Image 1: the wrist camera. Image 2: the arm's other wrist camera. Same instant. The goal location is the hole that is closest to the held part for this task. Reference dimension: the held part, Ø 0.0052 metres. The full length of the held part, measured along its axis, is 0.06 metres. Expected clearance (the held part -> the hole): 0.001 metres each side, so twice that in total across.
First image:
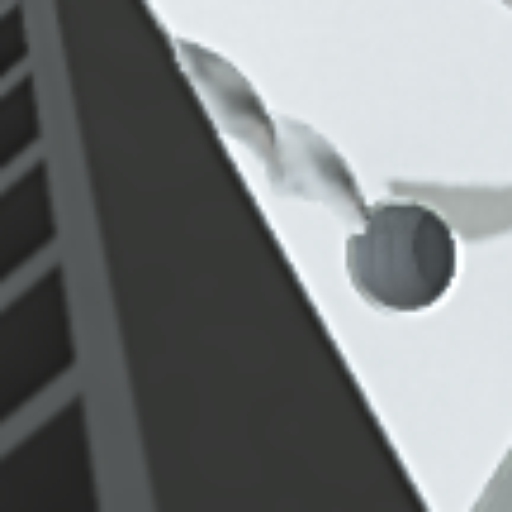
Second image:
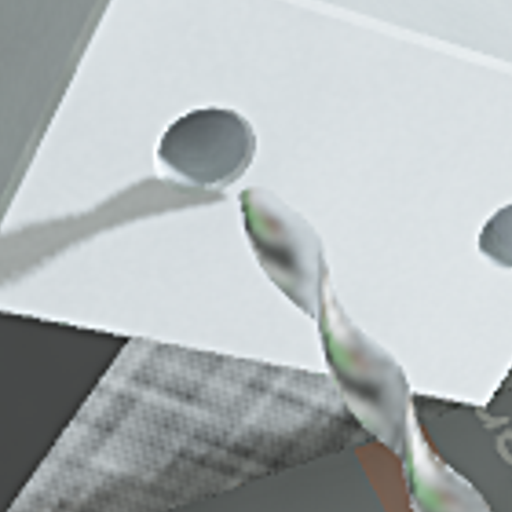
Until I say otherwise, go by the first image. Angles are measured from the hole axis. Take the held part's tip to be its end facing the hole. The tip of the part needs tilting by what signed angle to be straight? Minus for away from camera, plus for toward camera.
-7°
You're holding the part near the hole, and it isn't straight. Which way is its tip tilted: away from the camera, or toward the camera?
toward
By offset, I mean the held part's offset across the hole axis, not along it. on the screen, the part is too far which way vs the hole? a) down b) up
b
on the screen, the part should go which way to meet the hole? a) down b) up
a
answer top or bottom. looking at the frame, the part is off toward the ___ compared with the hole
top
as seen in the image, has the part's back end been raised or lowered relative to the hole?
it's been raised.
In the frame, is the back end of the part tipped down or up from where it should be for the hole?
up
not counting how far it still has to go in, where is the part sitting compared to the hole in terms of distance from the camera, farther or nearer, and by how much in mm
farther, 3 mm
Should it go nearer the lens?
Yes
